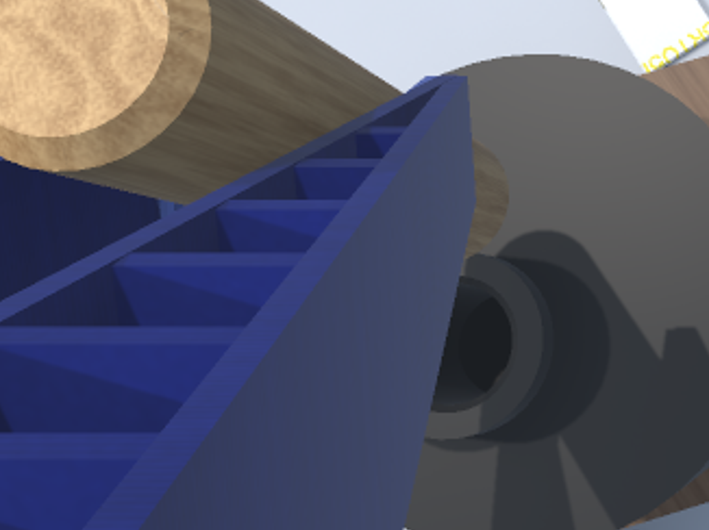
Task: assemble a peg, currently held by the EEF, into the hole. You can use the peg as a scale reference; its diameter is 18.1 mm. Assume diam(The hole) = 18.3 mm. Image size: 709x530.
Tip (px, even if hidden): (446, 199)
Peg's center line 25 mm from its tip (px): (392, 176)
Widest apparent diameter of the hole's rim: 125 px
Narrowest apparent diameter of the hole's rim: 115 px
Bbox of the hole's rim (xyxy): [391, 283, 510, 404]
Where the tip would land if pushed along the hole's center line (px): (494, 216)
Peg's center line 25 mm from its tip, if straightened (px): (384, 177)
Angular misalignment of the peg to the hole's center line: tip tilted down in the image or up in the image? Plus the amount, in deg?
1° down
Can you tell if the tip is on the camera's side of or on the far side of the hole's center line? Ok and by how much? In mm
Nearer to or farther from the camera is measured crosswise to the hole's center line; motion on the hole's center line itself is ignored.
2 mm to the camera's side
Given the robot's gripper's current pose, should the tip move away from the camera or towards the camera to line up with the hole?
Away
